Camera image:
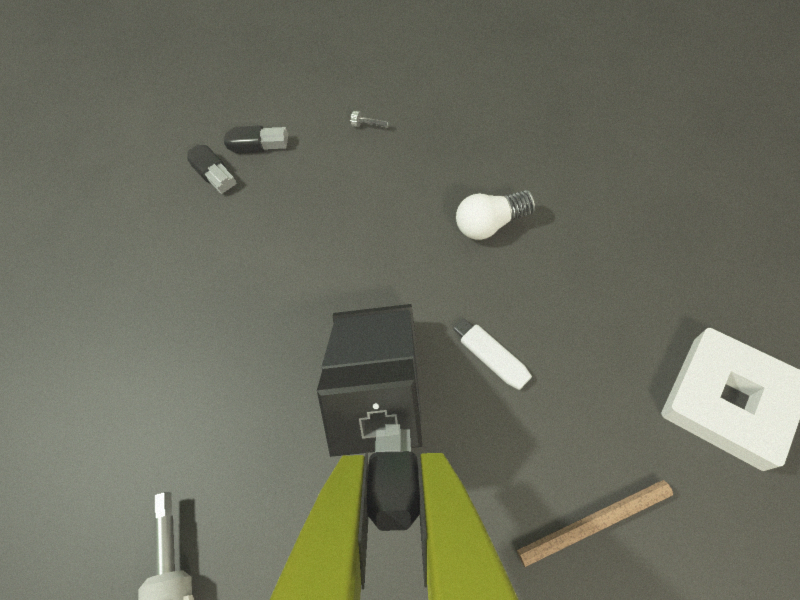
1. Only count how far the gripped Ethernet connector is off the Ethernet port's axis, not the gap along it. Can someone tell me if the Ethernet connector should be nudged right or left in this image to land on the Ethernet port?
It should be nudged left.
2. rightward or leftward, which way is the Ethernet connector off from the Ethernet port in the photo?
rightward
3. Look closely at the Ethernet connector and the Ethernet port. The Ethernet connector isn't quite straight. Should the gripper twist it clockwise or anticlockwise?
anticlockwise
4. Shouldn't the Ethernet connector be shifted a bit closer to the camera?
No
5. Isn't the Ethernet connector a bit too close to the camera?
Yes
